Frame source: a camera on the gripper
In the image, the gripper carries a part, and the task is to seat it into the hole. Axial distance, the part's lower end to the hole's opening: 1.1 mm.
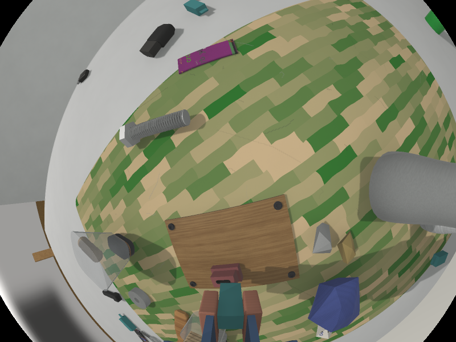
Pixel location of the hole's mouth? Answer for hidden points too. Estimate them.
(223, 282)
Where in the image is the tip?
(230, 283)
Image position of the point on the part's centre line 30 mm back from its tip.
(230, 315)
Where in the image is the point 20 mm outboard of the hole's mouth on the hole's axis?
(213, 301)
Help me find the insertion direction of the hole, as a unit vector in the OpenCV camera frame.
[0.24, 0.00, 0.97]
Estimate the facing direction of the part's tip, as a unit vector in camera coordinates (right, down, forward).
[0.01, 0.05, 1.00]
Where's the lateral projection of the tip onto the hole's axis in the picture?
(222, 282)
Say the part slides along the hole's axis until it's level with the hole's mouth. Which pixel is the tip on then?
(230, 282)
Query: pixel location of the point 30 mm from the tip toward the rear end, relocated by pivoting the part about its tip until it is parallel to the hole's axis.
(216, 316)
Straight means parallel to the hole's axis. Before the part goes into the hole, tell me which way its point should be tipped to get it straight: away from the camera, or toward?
Toward
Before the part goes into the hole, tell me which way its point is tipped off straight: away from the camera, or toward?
Away
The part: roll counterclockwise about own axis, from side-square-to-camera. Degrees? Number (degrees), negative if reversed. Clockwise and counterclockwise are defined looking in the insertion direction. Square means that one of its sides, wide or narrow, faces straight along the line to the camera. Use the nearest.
0
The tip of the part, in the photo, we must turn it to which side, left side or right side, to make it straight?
right
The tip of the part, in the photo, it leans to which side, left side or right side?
left
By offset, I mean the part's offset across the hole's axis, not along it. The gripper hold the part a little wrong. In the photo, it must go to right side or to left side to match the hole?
Left side
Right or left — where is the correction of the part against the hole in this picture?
Left
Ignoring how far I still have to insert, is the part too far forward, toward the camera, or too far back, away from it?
It's too far forward.
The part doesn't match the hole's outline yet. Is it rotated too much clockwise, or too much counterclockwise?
It's rotated too much clockwise.
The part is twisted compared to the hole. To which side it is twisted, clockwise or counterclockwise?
Clockwise
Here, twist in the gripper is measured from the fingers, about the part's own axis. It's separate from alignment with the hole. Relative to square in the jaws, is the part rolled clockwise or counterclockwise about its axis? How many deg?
0°
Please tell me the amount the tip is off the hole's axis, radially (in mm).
5 mm
